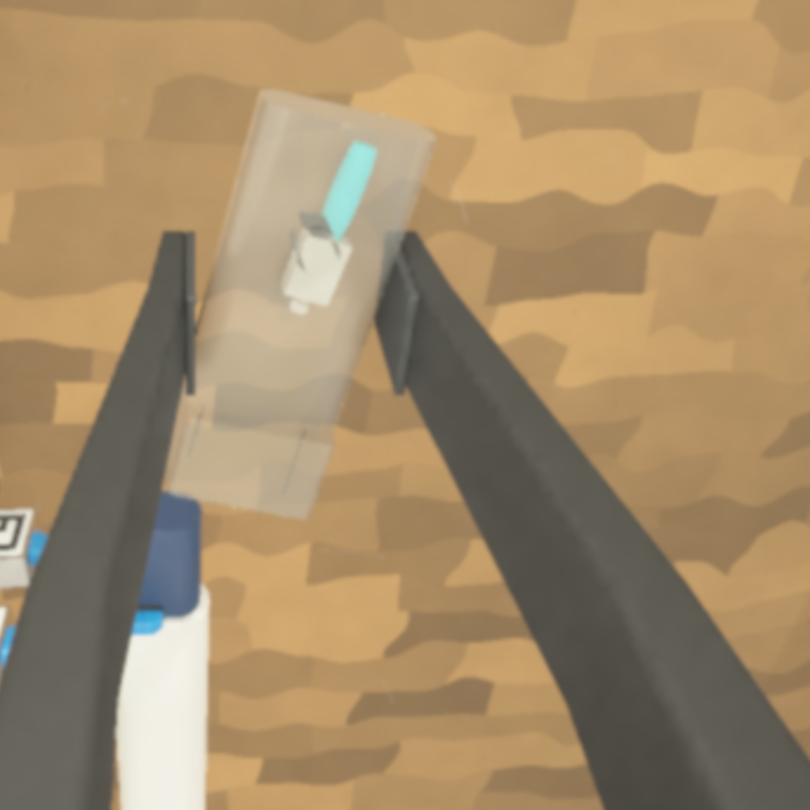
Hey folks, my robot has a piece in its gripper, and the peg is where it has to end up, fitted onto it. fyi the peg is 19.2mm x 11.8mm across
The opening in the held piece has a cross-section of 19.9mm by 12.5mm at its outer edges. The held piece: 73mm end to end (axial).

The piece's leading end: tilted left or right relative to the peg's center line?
Left

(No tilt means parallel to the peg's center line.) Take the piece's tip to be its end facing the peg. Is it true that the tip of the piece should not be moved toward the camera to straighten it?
Yes

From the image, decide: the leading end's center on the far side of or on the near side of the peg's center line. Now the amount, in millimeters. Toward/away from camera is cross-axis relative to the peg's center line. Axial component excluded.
Near side, 14.4 mm

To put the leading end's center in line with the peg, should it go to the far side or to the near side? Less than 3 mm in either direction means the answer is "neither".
Far side

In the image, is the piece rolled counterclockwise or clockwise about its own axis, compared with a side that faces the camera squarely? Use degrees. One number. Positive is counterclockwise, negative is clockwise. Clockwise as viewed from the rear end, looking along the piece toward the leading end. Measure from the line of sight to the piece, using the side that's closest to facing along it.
14
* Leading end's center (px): [235, 476]
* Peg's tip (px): [157, 509]
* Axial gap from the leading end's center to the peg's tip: 23.1 mm
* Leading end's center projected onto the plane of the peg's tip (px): [232, 561]
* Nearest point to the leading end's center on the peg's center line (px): [156, 426]
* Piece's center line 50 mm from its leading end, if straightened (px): [243, 247]
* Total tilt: 15°
